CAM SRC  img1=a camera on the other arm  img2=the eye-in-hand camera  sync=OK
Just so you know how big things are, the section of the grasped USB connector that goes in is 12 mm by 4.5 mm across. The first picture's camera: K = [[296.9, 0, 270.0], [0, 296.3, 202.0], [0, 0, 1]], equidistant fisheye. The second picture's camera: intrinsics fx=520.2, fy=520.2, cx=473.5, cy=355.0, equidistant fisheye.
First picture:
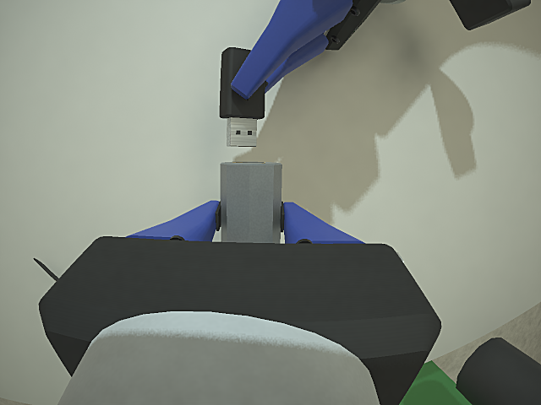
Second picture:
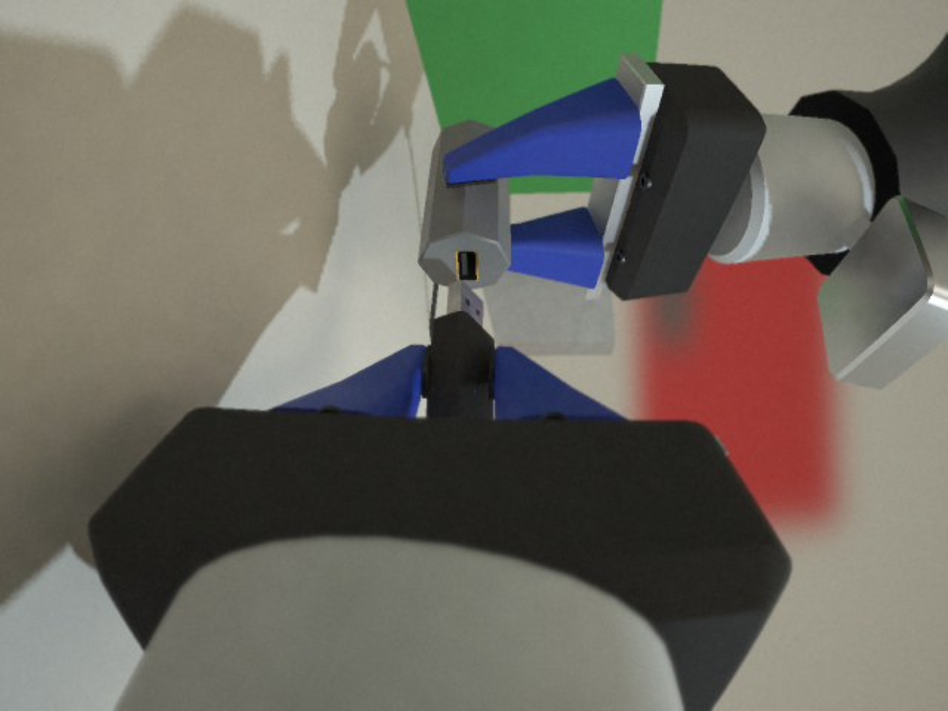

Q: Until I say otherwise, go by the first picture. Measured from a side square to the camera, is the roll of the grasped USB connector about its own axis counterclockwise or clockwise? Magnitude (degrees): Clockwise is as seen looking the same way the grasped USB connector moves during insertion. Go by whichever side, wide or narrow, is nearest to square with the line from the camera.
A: 25 deg counterclockwise

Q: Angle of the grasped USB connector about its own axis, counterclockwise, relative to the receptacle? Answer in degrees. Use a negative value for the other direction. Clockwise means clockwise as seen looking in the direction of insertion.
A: 29

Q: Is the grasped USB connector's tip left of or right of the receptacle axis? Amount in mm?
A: 3.3 mm left

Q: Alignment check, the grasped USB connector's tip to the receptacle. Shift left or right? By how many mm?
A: 3.3 mm right

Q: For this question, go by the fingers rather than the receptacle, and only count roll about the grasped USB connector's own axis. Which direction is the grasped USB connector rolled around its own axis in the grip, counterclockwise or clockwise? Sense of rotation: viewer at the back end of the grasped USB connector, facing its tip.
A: counterclockwise
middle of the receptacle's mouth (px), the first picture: (249, 162)
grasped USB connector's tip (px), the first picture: (241, 146)
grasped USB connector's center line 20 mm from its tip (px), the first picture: (242, 99)
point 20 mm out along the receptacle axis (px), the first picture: (250, 115)
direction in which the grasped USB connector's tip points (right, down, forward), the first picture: [-0.02, 0.99, 0.17]
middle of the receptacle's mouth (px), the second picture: (467, 266)
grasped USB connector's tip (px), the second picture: (466, 292)
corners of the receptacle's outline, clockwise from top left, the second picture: (457, 251), (476, 252), (476, 280), (459, 280)
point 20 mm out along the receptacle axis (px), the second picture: (464, 326)
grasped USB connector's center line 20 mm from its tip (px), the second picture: (463, 355)
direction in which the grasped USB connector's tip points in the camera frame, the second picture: [0.03, -0.87, 0.49]
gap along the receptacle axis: 6.7 mm
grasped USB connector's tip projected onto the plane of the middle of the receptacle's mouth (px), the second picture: (467, 273)
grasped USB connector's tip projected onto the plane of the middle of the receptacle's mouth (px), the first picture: (241, 162)
